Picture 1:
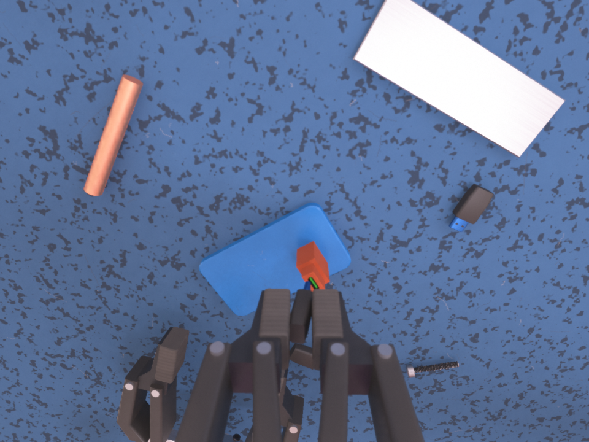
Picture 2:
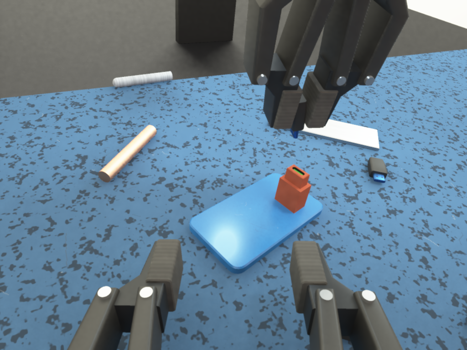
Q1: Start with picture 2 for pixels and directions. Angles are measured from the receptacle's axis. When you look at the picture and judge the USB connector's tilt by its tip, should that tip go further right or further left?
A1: The tip should go further left.
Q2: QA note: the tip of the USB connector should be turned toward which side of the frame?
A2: Left
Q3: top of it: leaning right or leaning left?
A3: left
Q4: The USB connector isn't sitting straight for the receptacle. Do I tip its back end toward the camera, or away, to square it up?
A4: Away
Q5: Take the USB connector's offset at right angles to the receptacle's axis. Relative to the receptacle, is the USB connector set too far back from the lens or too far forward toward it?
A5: Too far back from the lens, 8.2 mm.
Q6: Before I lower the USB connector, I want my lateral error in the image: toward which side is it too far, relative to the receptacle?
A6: The left.
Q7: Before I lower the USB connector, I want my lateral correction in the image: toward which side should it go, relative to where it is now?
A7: The right.
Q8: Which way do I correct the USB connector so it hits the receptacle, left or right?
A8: right
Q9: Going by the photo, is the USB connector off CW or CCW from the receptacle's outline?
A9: It's off 31° CW.
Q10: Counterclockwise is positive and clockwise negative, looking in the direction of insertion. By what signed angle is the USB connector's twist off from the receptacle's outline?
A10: -31°
